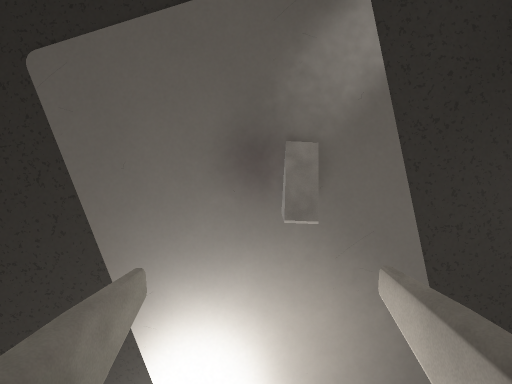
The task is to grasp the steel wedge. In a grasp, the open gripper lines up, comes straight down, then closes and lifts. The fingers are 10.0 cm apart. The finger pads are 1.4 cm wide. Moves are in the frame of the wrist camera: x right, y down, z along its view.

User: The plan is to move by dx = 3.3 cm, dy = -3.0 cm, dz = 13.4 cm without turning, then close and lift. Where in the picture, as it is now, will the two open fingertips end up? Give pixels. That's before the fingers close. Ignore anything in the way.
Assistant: (238, 202) and (361, 201)

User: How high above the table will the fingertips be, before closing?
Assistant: 1.7 cm

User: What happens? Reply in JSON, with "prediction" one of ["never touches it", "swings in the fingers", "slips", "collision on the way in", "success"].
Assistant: {"prediction": "success"}
